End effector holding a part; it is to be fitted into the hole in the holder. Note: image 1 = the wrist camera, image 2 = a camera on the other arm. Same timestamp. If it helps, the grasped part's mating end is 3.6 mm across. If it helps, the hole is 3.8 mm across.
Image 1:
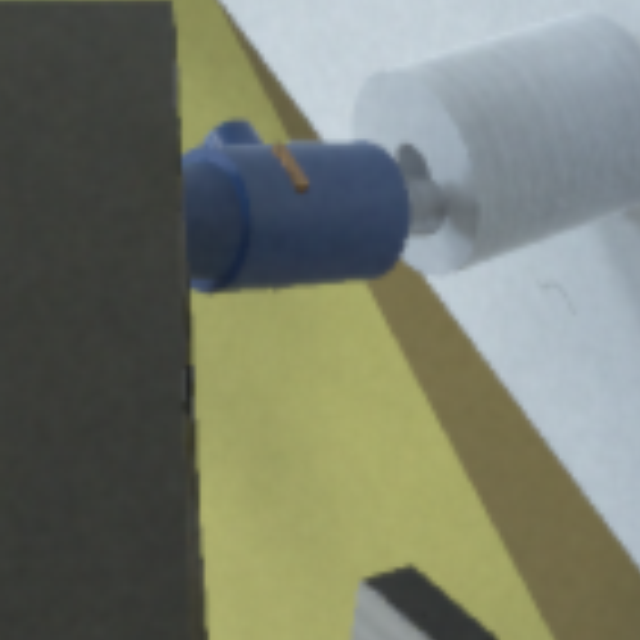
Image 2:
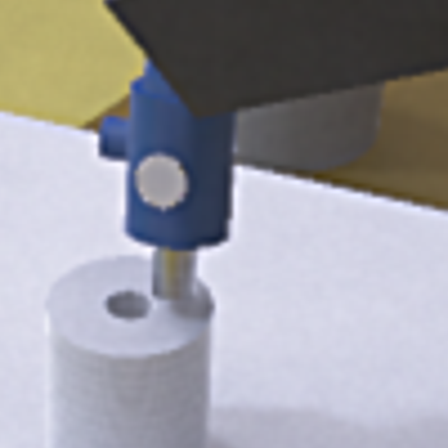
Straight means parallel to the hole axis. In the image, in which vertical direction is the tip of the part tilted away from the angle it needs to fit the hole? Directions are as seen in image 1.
Down
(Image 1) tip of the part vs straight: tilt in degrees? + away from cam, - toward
+11°
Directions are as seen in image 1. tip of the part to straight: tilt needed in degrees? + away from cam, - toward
-11°
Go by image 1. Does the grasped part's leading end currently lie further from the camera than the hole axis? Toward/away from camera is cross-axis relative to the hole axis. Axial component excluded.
no
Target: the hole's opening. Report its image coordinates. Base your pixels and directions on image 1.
(412, 173)
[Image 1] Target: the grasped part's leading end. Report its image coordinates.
(428, 206)
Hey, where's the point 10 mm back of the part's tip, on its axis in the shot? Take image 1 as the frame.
(300, 214)
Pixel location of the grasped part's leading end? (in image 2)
(173, 294)
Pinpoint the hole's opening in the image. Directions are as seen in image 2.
(129, 304)
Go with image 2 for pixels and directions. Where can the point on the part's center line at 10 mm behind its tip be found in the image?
(180, 173)
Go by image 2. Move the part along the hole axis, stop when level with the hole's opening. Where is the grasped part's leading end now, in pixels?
(173, 307)
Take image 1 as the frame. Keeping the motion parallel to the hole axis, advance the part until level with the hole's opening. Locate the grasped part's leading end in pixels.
(445, 200)
